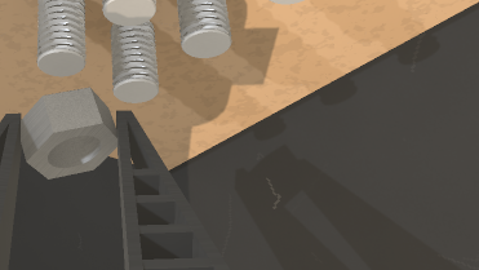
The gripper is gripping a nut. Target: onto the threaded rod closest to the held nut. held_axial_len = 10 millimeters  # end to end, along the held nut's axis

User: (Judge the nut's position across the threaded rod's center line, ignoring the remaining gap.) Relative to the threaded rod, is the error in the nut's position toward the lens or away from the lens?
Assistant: Away from the lens
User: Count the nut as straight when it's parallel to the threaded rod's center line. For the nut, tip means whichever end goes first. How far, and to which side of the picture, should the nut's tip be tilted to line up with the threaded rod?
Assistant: 15.0° to the right
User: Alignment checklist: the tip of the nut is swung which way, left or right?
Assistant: left
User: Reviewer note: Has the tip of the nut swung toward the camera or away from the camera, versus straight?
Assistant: The tip has swung 5.1° away from the camera.
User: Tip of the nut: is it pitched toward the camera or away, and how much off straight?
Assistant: Away, 5.1°
